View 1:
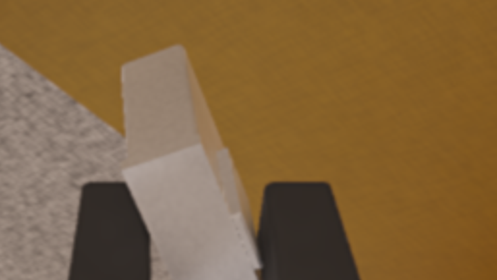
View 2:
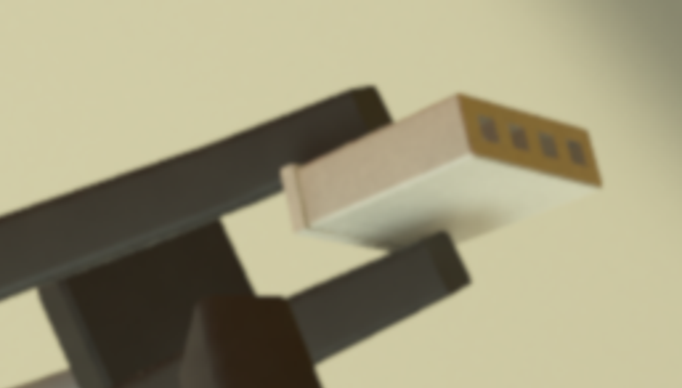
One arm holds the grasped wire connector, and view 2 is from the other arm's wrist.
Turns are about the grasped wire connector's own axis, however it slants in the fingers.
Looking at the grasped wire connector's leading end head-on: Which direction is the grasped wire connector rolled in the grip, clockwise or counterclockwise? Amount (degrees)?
21.6 degrees clockwise
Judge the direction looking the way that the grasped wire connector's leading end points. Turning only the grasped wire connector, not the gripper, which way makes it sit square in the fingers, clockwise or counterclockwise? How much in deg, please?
21.6 degrees clockwise
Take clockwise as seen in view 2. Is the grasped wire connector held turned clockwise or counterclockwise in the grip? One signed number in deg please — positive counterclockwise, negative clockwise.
-21.6
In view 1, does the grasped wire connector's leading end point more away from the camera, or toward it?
Away
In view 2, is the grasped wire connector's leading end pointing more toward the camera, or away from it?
Toward
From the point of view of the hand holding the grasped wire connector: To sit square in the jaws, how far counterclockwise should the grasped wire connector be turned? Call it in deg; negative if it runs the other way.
-21.6
